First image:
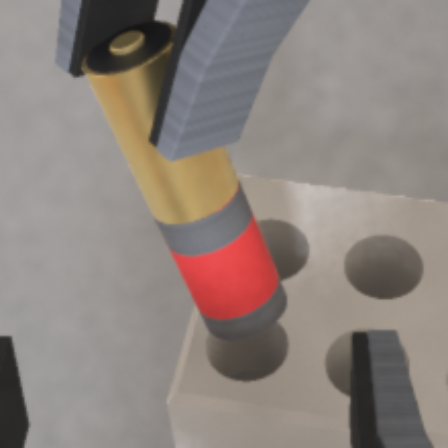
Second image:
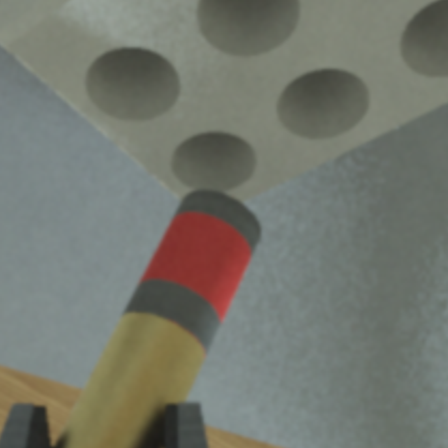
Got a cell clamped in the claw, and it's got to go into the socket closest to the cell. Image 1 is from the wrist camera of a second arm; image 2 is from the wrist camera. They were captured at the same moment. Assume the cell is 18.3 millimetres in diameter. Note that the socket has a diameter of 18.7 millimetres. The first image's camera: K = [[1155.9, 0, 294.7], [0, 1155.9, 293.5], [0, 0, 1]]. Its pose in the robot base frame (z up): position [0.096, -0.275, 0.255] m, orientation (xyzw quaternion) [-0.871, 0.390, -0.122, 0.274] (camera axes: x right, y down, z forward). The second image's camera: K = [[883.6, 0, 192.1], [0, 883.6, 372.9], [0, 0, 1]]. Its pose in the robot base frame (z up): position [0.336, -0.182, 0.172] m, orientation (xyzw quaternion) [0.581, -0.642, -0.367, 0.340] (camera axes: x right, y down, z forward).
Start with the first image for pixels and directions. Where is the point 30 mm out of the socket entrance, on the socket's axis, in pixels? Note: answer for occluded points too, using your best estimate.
[241, 266]
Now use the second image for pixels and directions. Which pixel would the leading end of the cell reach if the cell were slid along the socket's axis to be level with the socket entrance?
[219, 164]
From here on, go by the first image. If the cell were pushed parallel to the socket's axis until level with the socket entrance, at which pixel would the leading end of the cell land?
[249, 349]
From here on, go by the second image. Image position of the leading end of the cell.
[221, 219]
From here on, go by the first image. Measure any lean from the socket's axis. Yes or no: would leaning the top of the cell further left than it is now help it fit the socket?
no
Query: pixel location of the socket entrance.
[247, 345]
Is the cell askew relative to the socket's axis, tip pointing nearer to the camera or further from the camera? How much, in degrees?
17° nearer
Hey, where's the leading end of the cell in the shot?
[247, 311]
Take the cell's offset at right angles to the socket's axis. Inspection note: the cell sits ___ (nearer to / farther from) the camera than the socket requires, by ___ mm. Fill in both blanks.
Nearer to, 1.2 mm
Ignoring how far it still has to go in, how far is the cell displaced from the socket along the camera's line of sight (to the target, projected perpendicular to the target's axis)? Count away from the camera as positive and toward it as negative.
-1.2 mm
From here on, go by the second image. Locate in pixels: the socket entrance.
[213, 163]
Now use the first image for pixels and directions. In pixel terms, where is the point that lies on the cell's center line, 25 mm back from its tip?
[206, 220]
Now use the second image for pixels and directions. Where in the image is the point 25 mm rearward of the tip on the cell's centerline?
[174, 314]
